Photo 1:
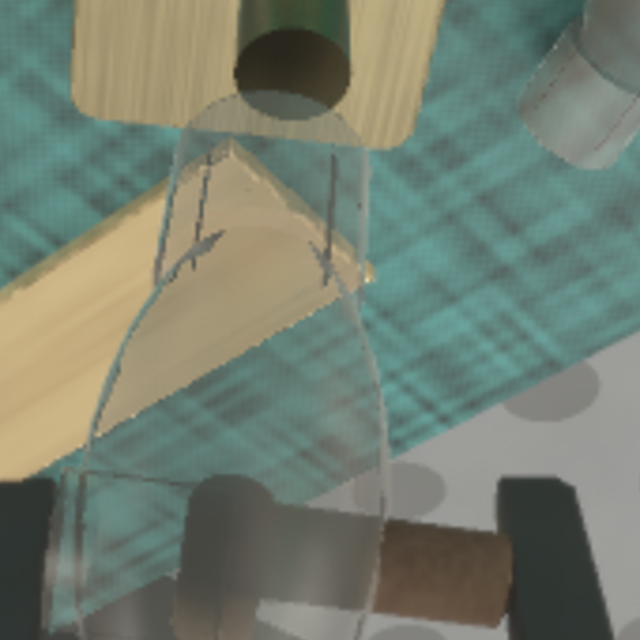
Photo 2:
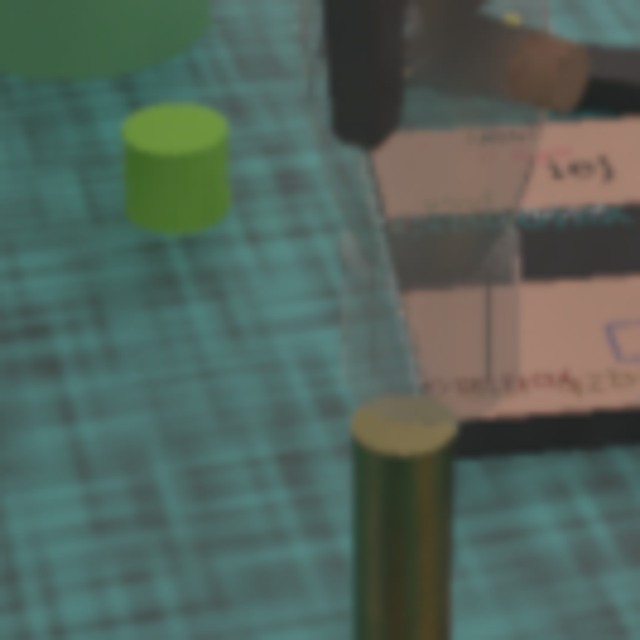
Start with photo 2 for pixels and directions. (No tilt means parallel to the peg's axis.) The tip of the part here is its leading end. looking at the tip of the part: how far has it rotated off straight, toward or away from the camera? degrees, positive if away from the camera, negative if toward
+2.9°
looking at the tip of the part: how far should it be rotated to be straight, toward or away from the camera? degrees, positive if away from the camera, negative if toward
-2.9°
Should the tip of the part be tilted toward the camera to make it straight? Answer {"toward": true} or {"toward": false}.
{"toward": true}
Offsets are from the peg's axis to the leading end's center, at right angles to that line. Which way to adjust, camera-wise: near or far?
Far.
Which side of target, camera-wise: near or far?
Near.
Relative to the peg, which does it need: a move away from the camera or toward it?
away
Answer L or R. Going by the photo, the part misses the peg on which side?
R
